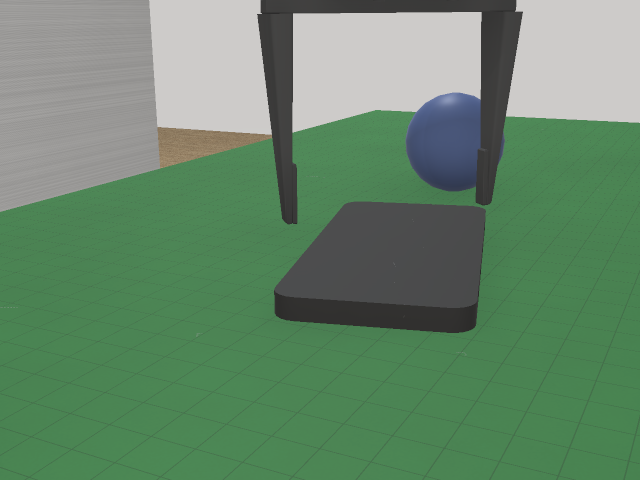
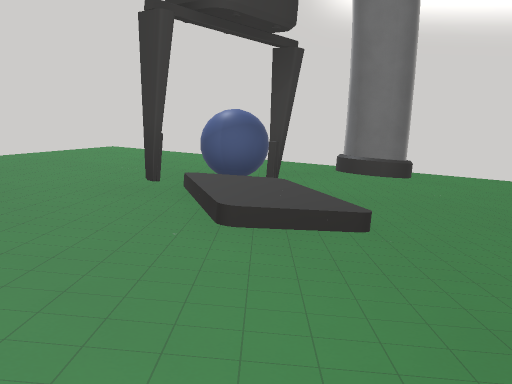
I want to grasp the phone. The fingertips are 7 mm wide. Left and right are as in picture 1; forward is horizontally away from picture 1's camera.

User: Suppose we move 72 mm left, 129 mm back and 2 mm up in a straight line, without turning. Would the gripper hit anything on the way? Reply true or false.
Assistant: true
